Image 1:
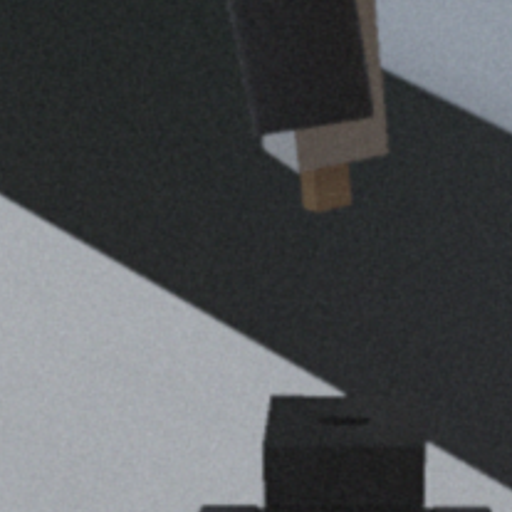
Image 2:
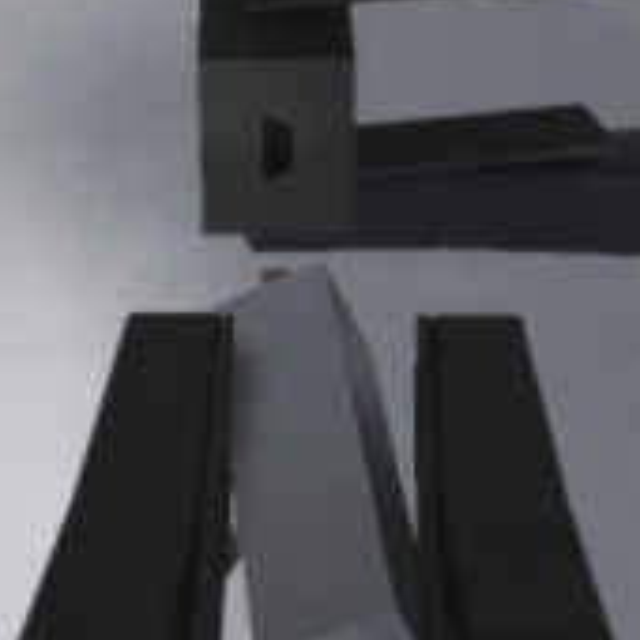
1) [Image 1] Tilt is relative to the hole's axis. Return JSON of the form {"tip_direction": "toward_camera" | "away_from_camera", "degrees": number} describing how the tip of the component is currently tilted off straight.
{"tip_direction": "away_from_camera", "degrees": 4}

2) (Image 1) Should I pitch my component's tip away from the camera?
No.

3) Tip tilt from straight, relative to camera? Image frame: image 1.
4° away from the camera.

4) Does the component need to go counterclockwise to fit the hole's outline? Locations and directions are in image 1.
No

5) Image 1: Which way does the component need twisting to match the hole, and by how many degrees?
Clockwise, 24°

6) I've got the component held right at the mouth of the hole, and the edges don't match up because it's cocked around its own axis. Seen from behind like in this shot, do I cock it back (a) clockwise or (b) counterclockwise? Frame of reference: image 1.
a

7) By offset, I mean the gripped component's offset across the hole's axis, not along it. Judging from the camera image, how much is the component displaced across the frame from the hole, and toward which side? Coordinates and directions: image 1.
1.4 mm toward the left

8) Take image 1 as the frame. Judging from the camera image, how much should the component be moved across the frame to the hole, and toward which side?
1.4 mm toward the right

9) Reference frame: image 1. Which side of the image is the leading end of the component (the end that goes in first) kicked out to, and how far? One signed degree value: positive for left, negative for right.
-5°

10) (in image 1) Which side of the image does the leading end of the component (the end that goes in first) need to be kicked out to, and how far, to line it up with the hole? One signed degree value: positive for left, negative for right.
5°

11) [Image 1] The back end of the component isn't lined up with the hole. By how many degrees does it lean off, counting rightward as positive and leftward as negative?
-5°
